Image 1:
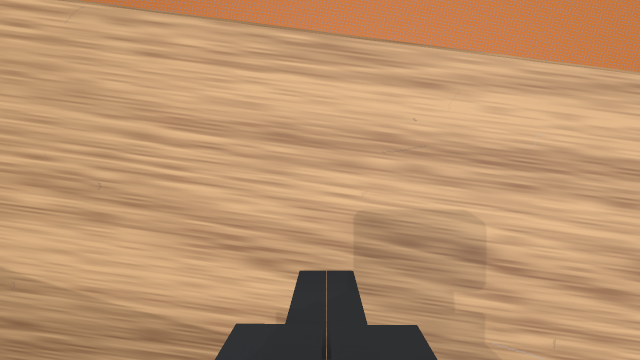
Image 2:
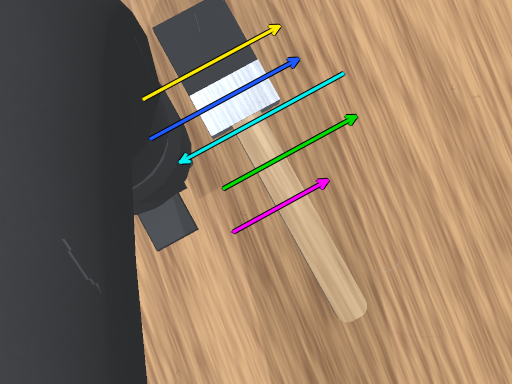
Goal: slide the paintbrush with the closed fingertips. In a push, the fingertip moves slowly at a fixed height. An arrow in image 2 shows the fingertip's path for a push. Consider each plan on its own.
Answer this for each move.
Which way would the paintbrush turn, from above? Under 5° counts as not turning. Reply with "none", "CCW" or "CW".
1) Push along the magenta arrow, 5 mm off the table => CCW
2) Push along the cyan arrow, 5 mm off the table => CCW
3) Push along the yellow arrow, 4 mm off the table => CW
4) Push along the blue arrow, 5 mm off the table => CW
